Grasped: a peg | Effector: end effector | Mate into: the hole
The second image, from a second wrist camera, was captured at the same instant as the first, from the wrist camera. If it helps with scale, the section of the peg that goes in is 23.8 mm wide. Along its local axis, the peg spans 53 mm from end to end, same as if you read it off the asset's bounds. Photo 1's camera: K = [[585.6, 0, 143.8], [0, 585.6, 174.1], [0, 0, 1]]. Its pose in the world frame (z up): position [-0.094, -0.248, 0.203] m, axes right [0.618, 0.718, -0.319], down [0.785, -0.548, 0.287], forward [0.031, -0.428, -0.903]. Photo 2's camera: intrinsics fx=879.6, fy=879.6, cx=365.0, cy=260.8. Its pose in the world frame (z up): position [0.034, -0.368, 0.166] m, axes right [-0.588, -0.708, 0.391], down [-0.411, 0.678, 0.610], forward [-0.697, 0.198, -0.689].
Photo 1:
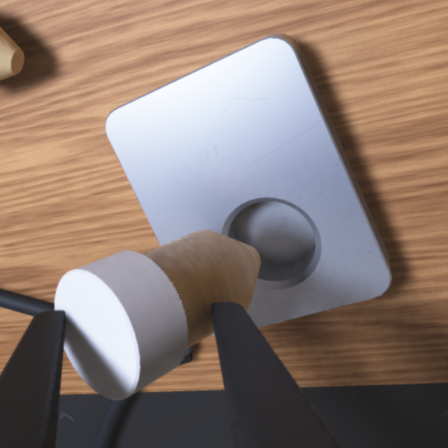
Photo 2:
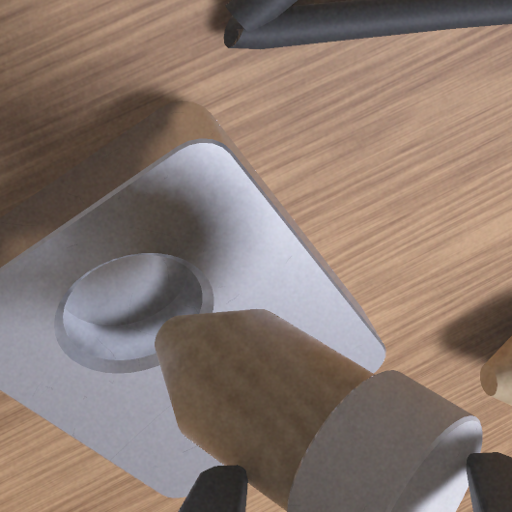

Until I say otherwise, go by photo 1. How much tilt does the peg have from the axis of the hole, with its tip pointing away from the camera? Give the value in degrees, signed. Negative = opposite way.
-8
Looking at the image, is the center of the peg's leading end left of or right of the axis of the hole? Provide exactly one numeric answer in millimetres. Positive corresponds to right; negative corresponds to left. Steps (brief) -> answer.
Tip at [249, 258], hole at [269, 244]
Gap along the axis ≈ 8.0 mm
Pushed straight in, it lands at [253, 246]
Its miss has a component of 14.4 px left
Scale that way ≈ 3.71 px/mm
Offset = 14.4 / 3.71 = 3.9 mm
So: -3.9
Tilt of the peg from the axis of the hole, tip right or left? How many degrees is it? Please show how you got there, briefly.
Tip at [249, 258]
50 mm back along its center line: [103, 330]
If it were straight, that would be at [207, 368]
The difference has a component of 115.9 px left
At about 5.01 px/mm, that's 115.9 / 5.01 = 23.1 mm
Its rear end leans asin(23.1 / 50) = 28° that way, so its tip points right
So: right, 28°
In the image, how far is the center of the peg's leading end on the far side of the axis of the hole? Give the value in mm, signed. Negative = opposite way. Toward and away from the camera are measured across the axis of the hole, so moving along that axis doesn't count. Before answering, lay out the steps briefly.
Photo 1: tip at [249, 258], hole at [269, 244]
Photo 2: tip at [171, 335], hole at [136, 315]
Let g be the gap along the axis, d the offset away from photo 1's camera, and s the offset to the right in photo 1
s ≈ -3.9 mm
In photo 1 it looks 5.2 mm out along the axis: 0.41 g + 0.91 d + 0.03 s = 5.2
In photo 2 it looks 4.8 mm out along the axis: 0.69 g - 0.69 d - 0.22 s = 4.8
Solving: g = 8.0 mm, d = 2.3 mm
So: 2.3
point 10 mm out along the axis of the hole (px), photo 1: [265, 259]
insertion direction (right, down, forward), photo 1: [0.32, -0.29, 0.90]
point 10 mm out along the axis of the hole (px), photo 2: [149, 355]
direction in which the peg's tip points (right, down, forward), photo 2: [-0.78, -0.41, 0.46]
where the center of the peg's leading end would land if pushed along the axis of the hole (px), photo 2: [160, 304]
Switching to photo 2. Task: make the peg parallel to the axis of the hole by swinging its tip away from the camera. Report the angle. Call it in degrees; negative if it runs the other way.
3
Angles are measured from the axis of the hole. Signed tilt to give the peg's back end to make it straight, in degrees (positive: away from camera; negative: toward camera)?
-3°
